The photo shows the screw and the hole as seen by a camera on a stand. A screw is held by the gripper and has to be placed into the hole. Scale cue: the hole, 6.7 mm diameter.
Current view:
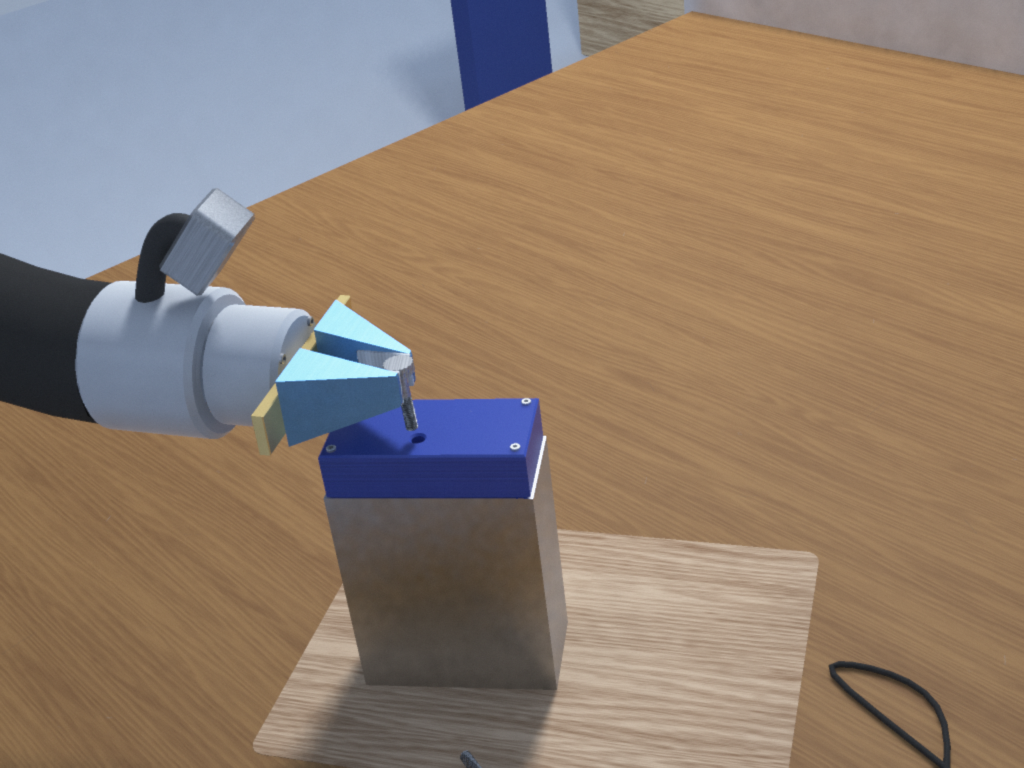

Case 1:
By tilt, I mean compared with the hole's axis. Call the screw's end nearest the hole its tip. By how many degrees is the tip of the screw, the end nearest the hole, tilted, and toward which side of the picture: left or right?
2° to the right
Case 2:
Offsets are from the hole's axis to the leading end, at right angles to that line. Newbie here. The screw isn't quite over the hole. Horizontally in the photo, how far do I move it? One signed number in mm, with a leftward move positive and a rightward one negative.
-1.8 mm
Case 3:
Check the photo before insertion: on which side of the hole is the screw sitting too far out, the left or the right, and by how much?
The left, 1.8 mm
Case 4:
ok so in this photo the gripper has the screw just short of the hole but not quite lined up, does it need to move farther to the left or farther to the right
farther to the right
